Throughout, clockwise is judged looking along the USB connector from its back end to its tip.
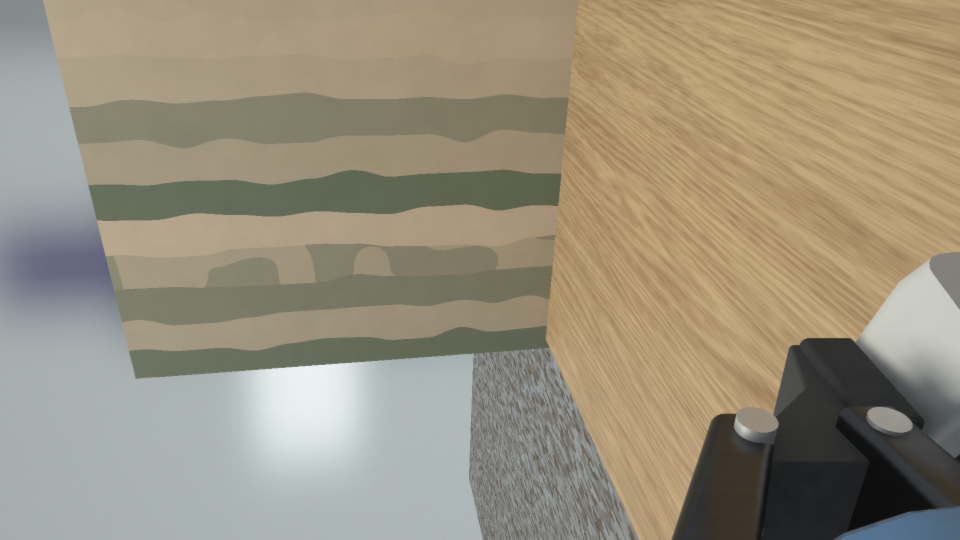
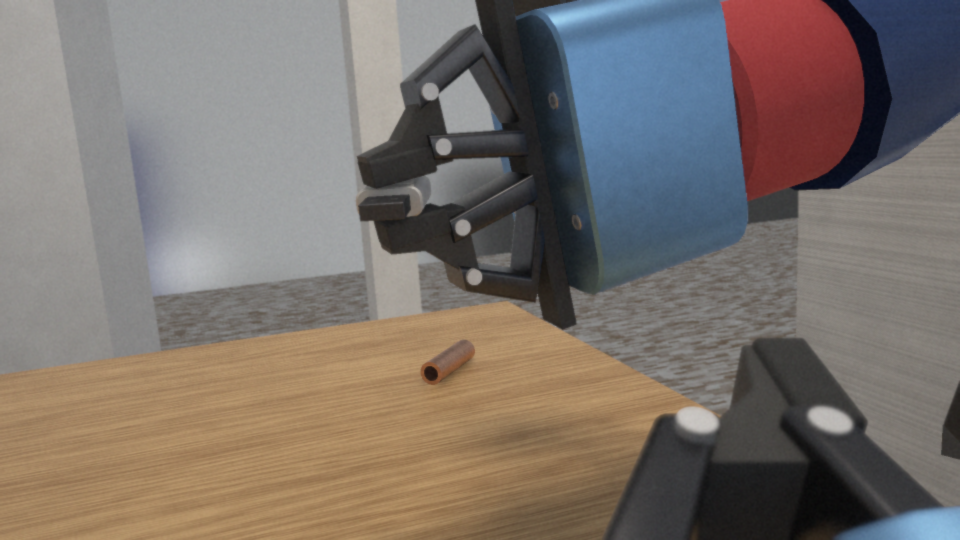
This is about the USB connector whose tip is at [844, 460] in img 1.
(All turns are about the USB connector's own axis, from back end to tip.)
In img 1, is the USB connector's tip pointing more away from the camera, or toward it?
away

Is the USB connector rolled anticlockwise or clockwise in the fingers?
anticlockwise

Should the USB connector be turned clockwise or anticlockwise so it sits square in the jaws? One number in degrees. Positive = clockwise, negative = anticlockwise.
8.7
